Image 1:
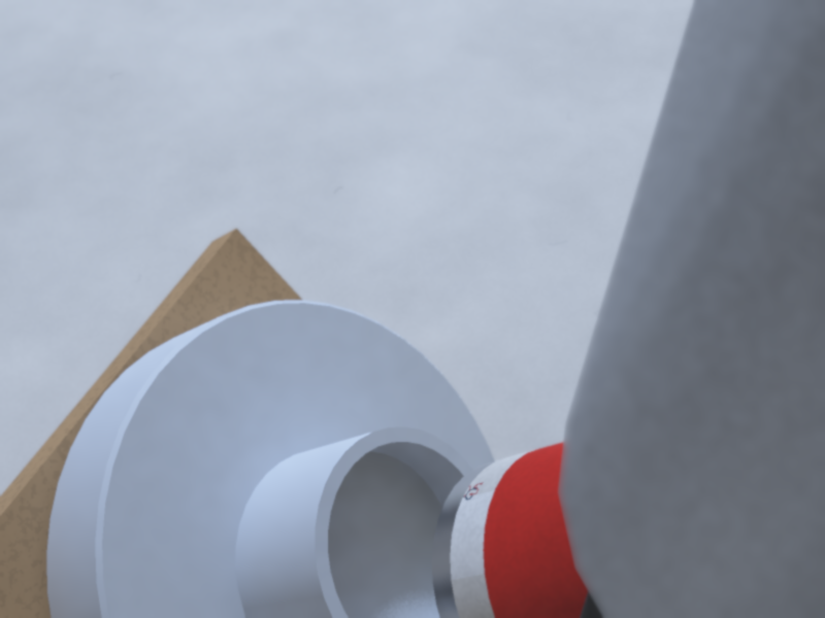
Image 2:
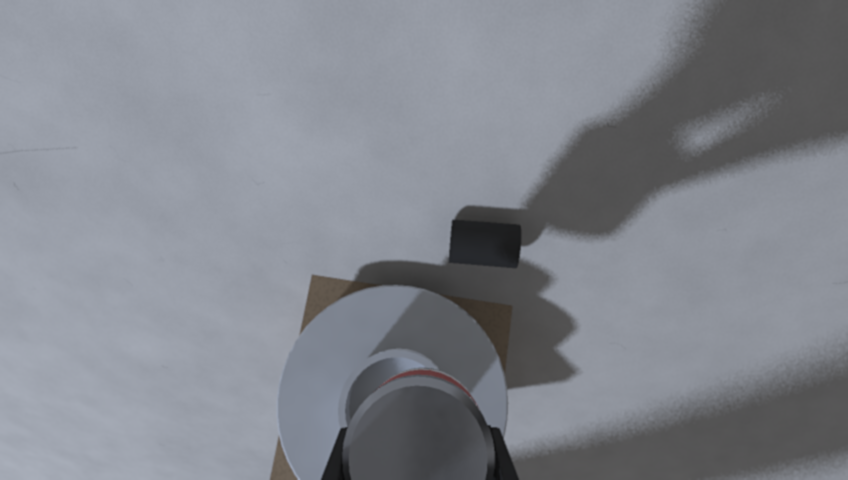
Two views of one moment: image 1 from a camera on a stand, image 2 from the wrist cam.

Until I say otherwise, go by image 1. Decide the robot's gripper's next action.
Shift the grasped can 7.7 mm toward the top of the picture and 7.2 mm further from the camera. Then slide it straight in.
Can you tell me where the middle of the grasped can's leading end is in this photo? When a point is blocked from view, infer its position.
(511, 582)
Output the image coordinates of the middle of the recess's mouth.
(415, 550)
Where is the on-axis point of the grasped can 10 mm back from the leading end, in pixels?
(559, 574)
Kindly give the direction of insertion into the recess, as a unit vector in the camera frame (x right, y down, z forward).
[-0.66, 0.25, 0.71]
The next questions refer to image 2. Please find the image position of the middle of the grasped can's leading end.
(422, 426)
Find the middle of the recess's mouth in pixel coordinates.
(395, 409)
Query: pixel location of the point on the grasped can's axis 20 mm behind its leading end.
(420, 440)
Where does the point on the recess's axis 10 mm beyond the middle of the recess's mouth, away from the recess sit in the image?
(394, 413)
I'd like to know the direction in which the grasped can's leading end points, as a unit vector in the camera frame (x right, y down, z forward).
[0.03, 0.20, 0.98]
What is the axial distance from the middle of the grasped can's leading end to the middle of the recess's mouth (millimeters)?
29.0
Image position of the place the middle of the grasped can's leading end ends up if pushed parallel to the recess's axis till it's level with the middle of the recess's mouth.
(422, 412)
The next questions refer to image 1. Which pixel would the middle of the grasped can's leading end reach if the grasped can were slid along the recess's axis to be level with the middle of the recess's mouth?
(391, 598)
